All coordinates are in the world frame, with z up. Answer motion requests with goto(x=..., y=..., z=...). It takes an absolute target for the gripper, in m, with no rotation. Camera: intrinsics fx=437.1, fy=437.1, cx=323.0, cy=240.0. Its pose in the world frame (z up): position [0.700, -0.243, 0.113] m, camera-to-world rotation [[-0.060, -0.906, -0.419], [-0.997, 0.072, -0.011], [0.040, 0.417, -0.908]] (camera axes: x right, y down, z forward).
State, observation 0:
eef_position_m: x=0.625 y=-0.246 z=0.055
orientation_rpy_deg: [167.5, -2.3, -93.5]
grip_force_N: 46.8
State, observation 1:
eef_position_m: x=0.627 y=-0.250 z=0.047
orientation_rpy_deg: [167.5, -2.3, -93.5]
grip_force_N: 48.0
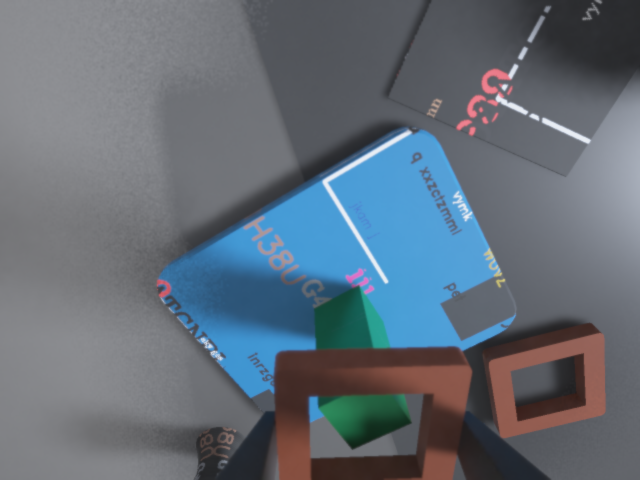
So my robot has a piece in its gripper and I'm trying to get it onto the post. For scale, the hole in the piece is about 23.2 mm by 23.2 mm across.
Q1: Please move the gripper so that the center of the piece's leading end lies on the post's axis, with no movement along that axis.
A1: goto(x=0.624, y=-0.250, z=0.047)
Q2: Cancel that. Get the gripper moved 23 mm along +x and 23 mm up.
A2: goto(x=0.650, y=-0.250, z=0.070)
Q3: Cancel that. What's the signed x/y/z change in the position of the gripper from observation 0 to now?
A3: x=0.002 y=-0.004 z=-0.008
